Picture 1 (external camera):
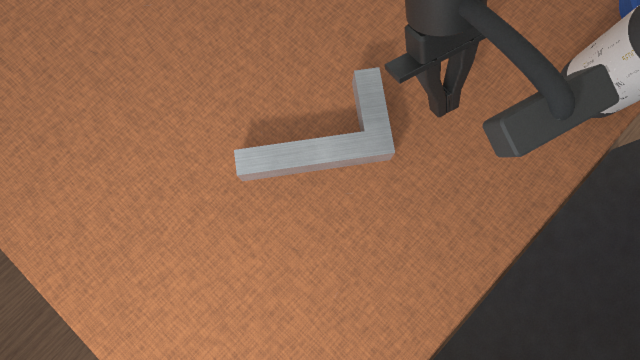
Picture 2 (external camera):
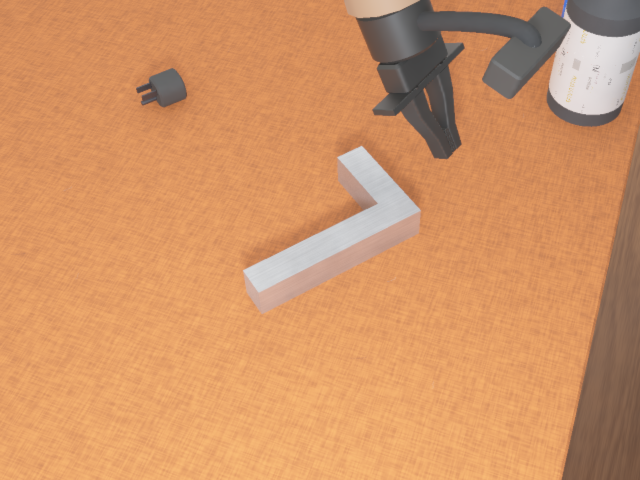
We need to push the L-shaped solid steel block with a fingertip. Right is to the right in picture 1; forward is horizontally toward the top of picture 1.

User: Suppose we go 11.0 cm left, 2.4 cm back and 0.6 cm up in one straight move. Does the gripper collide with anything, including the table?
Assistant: No
